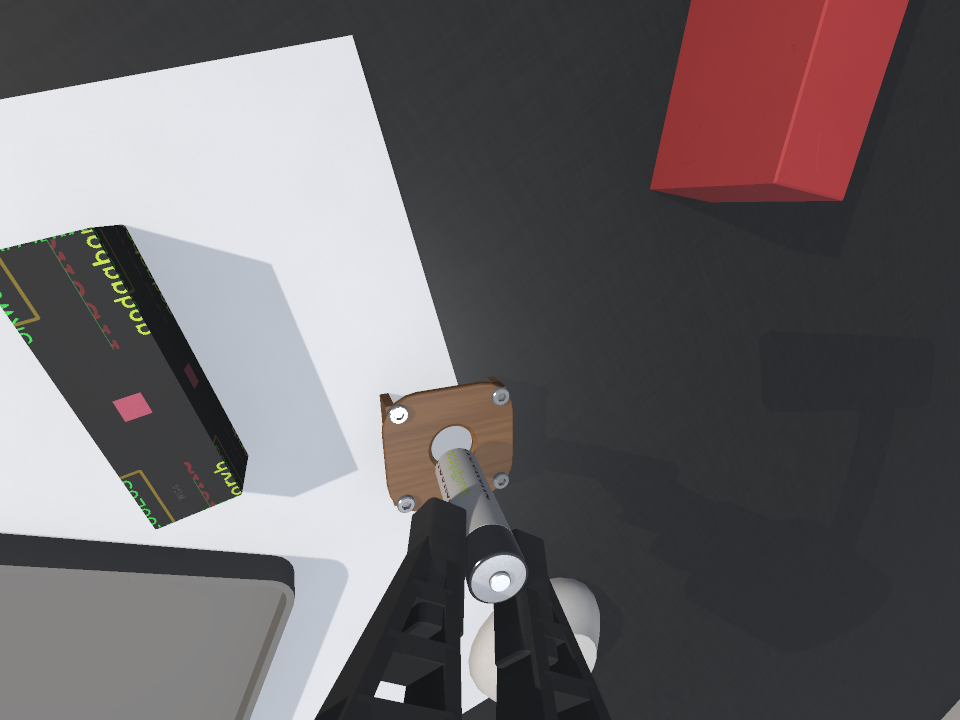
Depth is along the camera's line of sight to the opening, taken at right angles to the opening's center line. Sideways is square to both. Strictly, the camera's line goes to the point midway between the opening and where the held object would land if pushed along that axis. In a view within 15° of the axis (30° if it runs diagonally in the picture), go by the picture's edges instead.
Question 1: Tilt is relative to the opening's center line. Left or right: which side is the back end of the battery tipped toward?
Left

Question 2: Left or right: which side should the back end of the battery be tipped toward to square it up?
Right

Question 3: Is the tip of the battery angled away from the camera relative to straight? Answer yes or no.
yes

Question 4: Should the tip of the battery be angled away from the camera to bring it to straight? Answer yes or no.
no

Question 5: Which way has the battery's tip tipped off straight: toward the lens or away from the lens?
Away from the lens, by 5.0°.

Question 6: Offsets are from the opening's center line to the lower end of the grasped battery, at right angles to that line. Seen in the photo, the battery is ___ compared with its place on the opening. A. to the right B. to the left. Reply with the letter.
B

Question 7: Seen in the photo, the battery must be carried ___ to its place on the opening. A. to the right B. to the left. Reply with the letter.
A

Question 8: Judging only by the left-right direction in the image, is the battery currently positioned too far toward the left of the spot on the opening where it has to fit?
Yes
